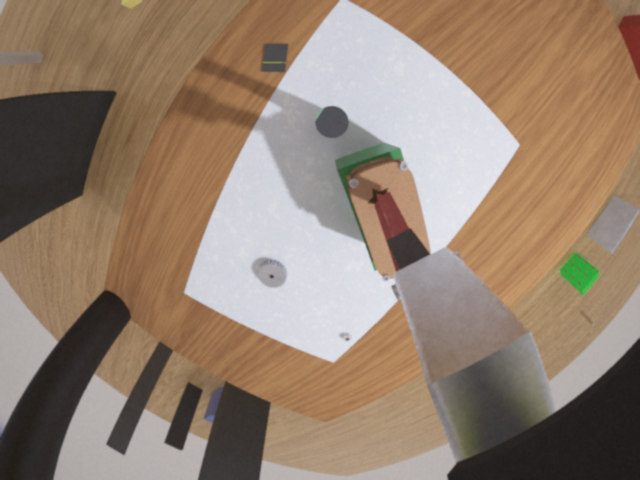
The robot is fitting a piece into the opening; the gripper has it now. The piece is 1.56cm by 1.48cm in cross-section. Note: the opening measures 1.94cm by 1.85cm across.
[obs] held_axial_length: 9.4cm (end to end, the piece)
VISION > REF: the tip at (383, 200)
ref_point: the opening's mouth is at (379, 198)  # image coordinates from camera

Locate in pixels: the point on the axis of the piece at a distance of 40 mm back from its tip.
(395, 226)
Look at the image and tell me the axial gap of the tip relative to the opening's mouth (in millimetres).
3.9 mm
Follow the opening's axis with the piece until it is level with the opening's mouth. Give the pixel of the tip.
(382, 198)
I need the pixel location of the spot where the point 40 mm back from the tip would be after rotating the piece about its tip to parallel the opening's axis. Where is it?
(397, 220)
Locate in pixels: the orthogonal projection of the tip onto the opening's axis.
(380, 200)
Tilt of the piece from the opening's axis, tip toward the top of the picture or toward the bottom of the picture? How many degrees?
Up, 6°
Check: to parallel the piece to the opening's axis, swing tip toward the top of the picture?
No
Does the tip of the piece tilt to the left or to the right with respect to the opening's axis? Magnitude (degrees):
Right, 1°
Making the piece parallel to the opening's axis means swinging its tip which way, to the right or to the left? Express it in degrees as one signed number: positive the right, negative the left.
-1
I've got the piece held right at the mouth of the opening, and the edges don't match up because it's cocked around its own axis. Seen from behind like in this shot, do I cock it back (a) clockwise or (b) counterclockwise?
a
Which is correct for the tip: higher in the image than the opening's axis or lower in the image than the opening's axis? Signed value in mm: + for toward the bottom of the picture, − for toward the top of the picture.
0.1
